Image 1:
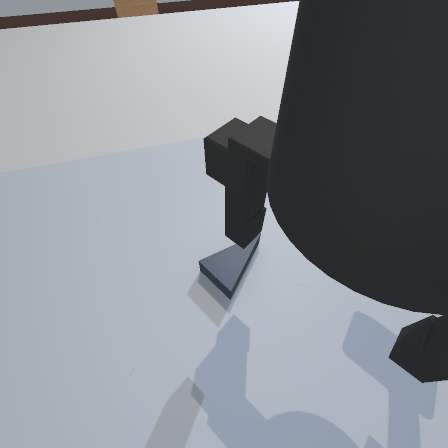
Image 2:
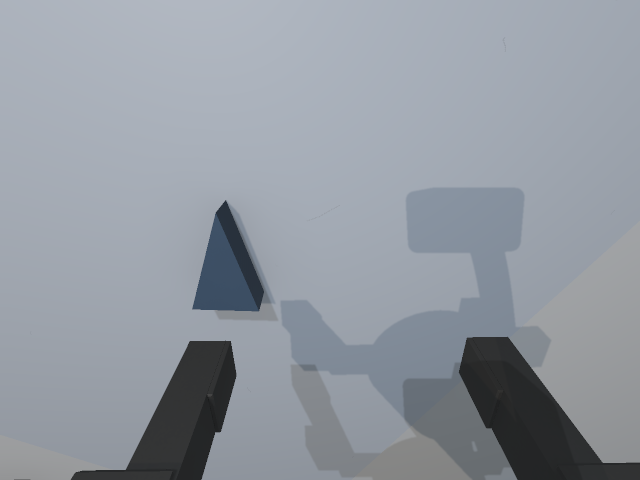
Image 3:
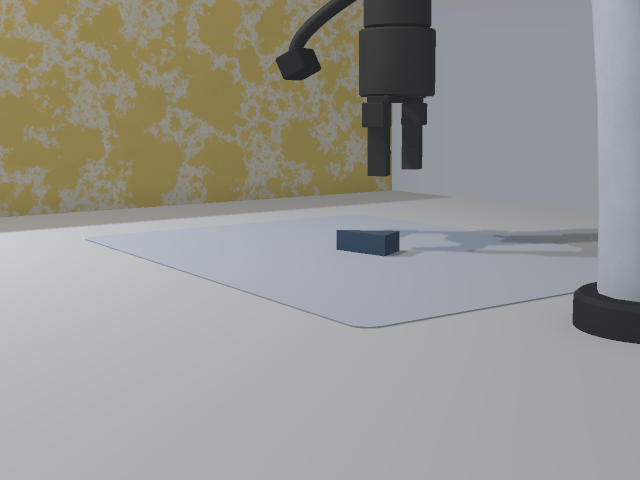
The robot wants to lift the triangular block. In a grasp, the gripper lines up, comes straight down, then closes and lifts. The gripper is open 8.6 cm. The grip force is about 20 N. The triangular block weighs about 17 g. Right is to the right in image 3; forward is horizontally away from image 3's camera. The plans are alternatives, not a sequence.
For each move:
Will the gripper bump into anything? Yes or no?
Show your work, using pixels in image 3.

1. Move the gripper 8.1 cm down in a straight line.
Path of the gripper's tip: (396, 172) to (395, 254)
Height above the table: 7.0 cm to -1.1 cm
After 5.2 cm, a finger hits the triangular block at (386, 230).
Answer: Yes

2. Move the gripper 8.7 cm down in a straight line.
Path of the gripper's tip: (396, 172) to (395, 260)
Height above the table: 7.0 cm to -1.7 cm
After 5.2 cm, a finger hits the triangular block at (386, 230).
Answer: Yes
